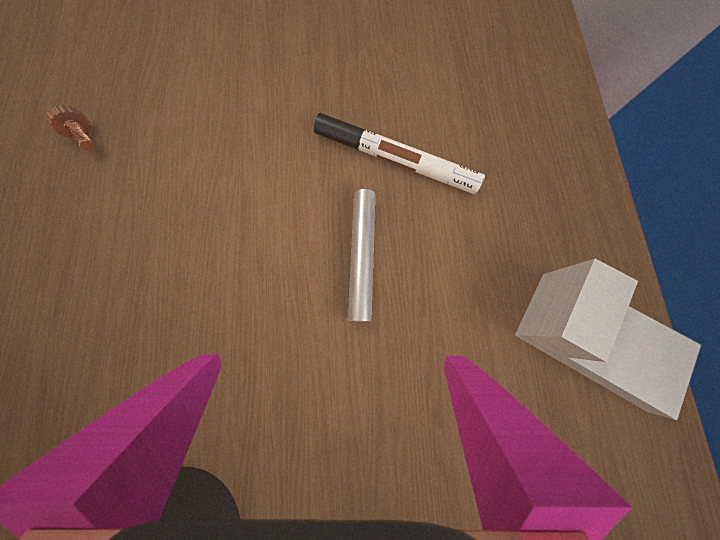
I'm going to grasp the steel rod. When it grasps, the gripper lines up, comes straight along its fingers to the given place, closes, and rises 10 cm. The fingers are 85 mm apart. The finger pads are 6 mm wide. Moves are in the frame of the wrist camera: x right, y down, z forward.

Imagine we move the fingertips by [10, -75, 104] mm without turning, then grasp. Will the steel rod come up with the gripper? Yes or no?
Yes

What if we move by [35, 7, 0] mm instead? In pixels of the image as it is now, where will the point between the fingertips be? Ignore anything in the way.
[423, 379]

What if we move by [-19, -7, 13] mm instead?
[291, 332]
